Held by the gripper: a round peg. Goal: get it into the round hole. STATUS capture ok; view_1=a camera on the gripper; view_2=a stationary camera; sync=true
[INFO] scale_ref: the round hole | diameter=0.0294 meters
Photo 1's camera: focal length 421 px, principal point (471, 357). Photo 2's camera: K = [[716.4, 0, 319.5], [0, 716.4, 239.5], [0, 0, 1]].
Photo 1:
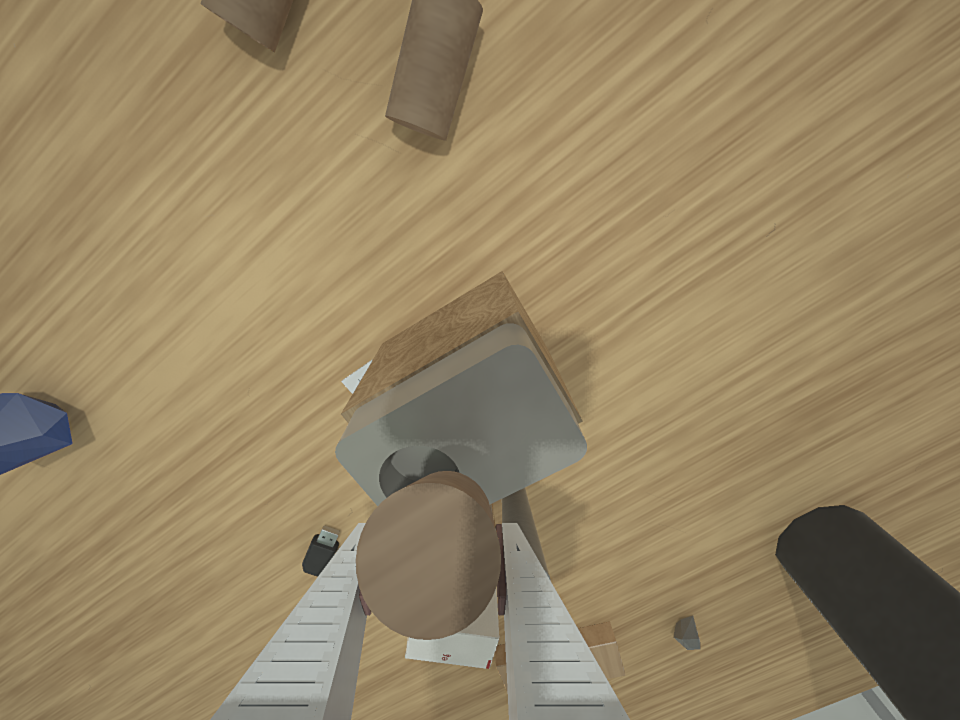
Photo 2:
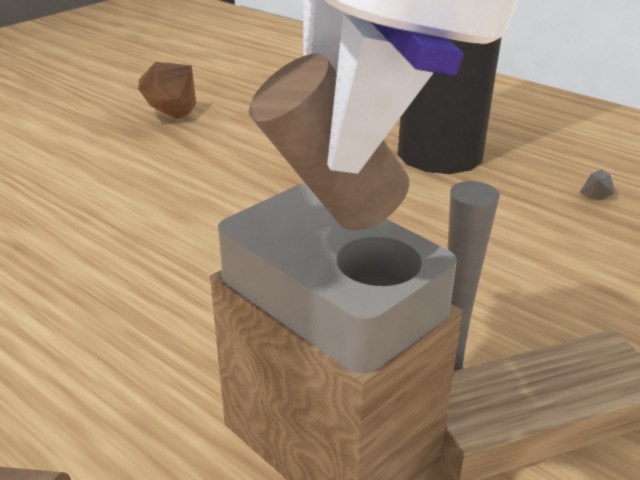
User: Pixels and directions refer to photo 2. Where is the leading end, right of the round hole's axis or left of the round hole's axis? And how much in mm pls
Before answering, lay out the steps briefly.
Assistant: Leading end at (371, 197), round hole at (378, 260)
Gap along the axis ≈ 19.0 mm
Pushed straight in, it lands at (369, 243)
Its miss has a component of 10.5 px left
Scale that way ≈ 2.87 px/mm
Offset = 10.5 / 2.87 = 3.7 mm
Answer: 3.7 mm left
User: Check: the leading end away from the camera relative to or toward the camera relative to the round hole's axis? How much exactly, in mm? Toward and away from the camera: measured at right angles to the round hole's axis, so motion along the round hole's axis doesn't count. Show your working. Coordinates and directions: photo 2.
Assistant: Photo 2: leading end at (371, 197), round hole at (378, 260)
Photo 1: leading end at (446, 517), round hole at (420, 480)
Let g be the gap along the axis, d the offset away from photo 2's camera, and s the offset to the right in photo 2
s ≈ -3.7 mm
In photo 2 it looks 21.2 mm out along the axis: 0.82 g + 0.58 d + 0.01 s = 21.2
In photo 1 it looks 10.2 mm across the axis (right is positive): 0.99 d - 0.13 s = 10.2
Solving: g = 19.0 mm, d = 9.8 mm
Answer: 9.8 mm away
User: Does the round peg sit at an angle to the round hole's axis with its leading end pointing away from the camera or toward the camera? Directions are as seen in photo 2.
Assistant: Away
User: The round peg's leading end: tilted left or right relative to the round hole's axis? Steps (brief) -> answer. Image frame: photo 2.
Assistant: Leading end at (371, 197)
50 mm back along its center line: (289, 89)
If it were straight, that would be at (379, 54)
The difference has a component of 87.0 px left
At about 3.31 px/mm, that's 87.0 / 3.31 = 26.3 mm
Its rear end leans asin(26.3 / 50) = 32° that way, so its leading end points right
Answer: Right
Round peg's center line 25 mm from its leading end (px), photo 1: (439, 533)
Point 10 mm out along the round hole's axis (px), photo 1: (416, 499)
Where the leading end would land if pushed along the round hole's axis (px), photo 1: (449, 479)
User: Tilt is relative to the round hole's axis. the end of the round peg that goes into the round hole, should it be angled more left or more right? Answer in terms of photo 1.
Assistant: left
